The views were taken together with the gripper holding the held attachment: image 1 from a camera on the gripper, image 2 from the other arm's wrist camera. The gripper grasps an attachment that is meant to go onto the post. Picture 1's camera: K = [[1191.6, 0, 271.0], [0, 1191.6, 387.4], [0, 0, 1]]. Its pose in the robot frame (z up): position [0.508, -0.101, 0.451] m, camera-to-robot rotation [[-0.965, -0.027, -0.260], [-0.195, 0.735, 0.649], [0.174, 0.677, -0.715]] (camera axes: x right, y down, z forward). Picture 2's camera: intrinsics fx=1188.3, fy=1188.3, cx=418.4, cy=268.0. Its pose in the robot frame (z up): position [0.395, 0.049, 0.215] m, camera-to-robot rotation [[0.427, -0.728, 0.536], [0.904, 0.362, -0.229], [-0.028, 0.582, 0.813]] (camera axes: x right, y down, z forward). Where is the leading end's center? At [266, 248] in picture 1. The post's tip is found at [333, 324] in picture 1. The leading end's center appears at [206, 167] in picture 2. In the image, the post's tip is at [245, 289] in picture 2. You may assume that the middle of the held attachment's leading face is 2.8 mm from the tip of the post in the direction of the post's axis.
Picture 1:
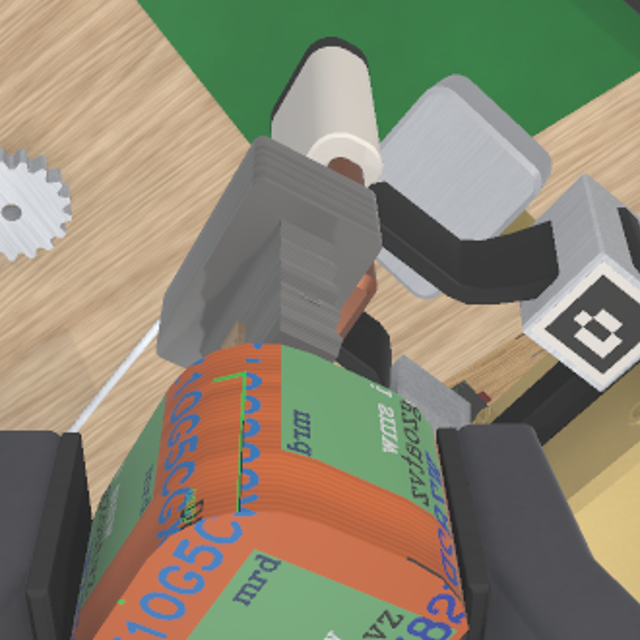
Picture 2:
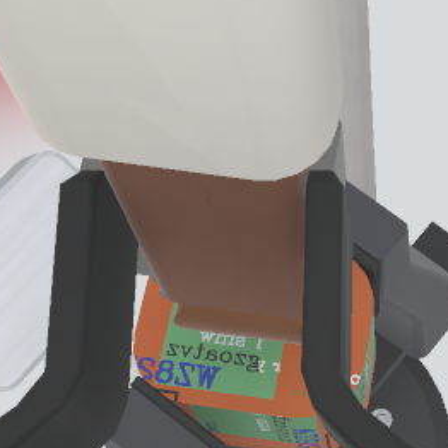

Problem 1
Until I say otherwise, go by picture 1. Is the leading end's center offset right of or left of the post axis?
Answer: Left

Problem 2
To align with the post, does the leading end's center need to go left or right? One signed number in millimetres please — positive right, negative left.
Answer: 9.2

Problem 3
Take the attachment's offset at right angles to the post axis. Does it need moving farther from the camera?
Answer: Yes.

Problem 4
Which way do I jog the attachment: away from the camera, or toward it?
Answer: away

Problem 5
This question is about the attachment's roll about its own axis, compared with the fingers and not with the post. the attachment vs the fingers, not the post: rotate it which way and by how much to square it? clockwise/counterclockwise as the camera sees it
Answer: counterclockwise, 30°

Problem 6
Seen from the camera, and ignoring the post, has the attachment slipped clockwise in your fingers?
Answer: Yes

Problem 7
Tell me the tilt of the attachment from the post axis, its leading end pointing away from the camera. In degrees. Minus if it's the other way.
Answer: 0
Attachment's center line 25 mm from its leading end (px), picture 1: [264, 351]
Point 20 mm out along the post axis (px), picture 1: [339, 407]
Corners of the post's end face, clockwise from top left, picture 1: [349, 283], [368, 292], [319, 363], [300, 354]
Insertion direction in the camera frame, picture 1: [0.01, -0.59, 0.81]
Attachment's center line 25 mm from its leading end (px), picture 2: [233, 254]
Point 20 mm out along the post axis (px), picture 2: [263, 349]
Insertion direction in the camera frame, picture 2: [0.02, -0.39, -0.92]
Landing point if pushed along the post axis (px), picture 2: [203, 156]
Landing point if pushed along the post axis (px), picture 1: [266, 238]
